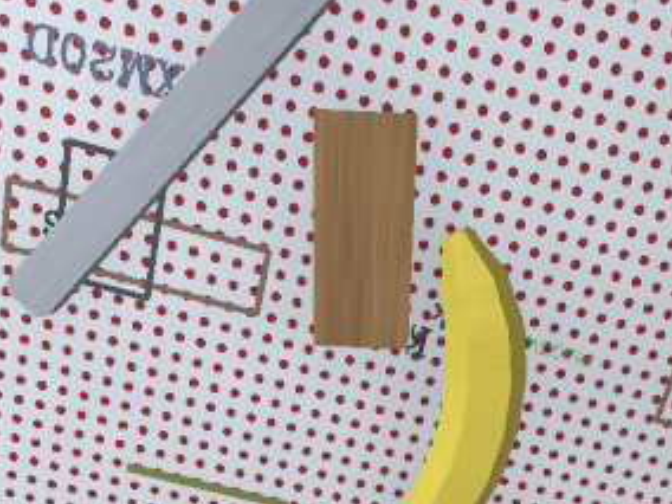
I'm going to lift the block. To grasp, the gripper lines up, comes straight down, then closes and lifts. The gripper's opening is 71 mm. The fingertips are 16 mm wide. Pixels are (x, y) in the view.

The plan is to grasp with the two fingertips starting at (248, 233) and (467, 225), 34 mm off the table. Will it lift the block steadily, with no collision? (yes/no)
yes
